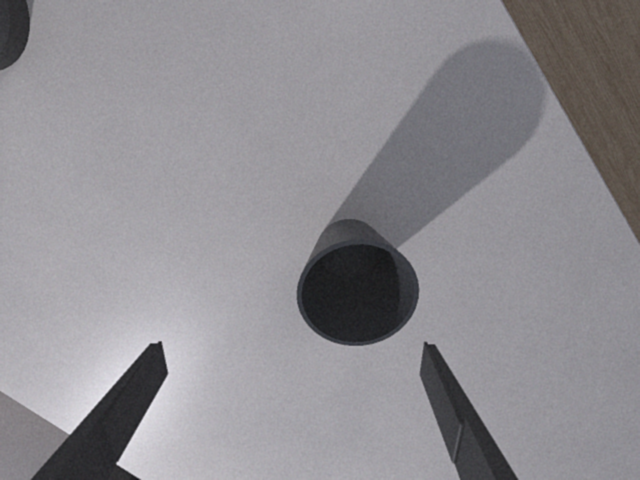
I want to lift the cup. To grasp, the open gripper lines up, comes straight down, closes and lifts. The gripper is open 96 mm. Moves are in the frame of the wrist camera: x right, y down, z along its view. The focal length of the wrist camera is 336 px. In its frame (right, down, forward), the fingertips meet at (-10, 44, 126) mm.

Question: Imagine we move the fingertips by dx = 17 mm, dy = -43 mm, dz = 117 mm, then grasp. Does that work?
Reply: No.

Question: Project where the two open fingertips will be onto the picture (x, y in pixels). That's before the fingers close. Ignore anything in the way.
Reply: (263, 241) and (395, 242)

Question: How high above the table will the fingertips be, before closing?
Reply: 58 mm

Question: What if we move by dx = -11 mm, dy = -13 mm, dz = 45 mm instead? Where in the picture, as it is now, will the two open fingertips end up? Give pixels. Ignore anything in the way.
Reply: (184, 300) and (373, 301)

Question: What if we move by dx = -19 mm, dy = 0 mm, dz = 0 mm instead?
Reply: (115, 356) and (371, 357)

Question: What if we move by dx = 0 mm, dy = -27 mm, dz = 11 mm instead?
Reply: (178, 280) and (413, 281)

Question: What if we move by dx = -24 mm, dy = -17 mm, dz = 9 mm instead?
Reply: (115, 306) and (353, 307)
